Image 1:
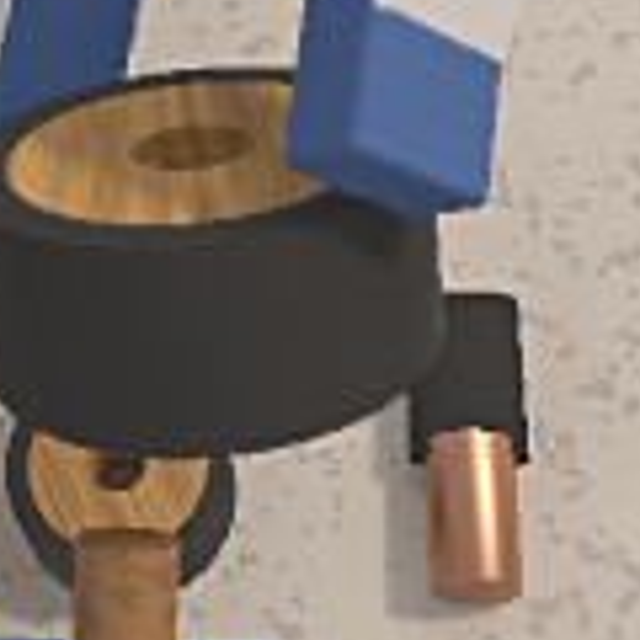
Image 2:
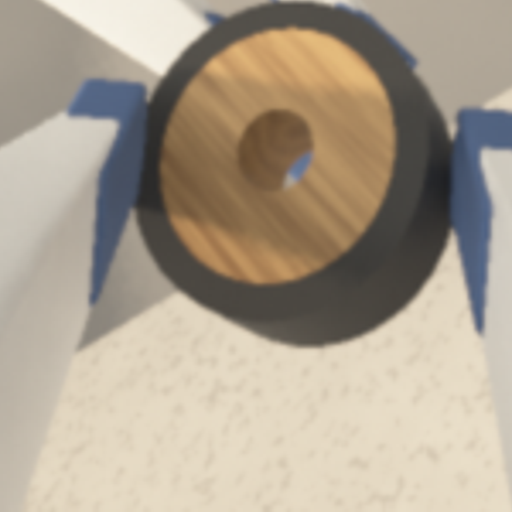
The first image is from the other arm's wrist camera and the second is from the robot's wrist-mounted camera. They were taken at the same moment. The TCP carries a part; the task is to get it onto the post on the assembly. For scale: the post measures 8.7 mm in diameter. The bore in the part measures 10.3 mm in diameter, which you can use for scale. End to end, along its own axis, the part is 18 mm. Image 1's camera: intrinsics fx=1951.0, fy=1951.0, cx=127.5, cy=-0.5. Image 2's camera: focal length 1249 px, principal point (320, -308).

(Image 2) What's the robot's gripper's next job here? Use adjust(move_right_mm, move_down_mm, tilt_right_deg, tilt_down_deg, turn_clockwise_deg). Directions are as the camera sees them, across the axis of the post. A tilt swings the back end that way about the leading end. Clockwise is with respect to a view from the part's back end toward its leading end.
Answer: adjust(0.7, -8.8, 9, 19, 0)
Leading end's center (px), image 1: (212, 344)
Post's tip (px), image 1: (127, 538)
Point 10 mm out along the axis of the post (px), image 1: (130, 417)
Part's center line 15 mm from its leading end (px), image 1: (195, 184)
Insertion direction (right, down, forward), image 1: [-0.03, 1.00, -0.04]
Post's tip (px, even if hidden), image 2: (340, 117)
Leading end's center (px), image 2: (319, 188)
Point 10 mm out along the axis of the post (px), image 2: (329, 119)
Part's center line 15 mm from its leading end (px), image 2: (283, 156)
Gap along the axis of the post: 15.6 mm
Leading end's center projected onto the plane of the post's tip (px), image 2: (336, 179)
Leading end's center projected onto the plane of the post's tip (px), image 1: (207, 525)
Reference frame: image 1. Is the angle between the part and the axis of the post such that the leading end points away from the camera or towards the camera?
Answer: Away
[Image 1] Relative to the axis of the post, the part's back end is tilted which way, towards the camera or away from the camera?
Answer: Towards
